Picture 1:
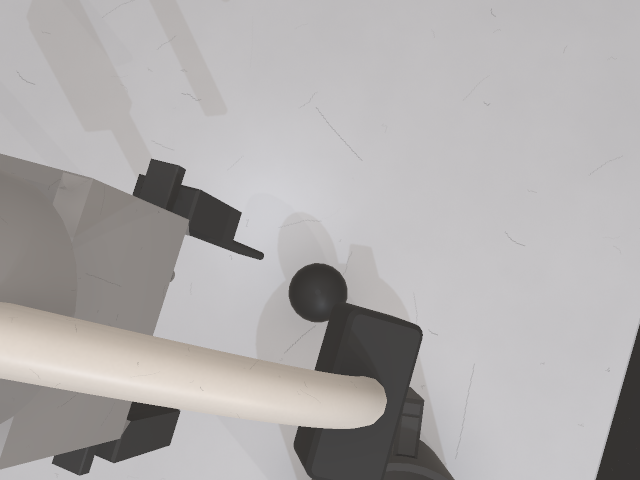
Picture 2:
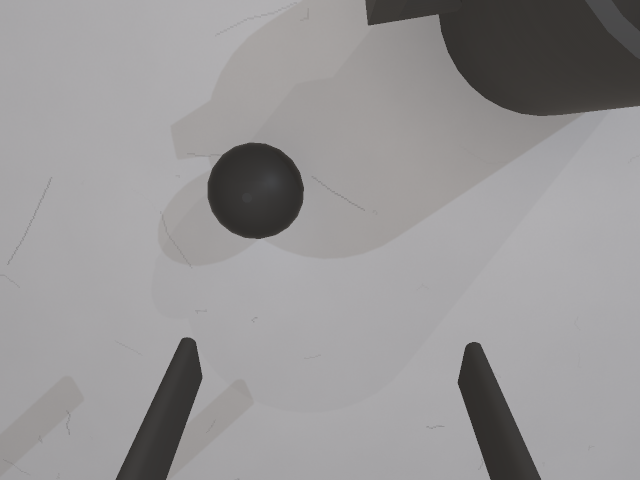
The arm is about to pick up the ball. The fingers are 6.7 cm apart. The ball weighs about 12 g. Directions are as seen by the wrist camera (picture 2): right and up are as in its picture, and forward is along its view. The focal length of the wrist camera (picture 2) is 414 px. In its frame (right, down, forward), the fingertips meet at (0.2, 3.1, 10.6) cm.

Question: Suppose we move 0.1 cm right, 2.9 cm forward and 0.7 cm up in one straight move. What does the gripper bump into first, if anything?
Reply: Nothing

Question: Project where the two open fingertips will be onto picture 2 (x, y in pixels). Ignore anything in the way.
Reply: (228, 312) and (432, 315)

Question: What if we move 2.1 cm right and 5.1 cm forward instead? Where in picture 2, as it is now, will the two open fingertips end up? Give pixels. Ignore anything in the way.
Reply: (293, 320) and (470, 323)
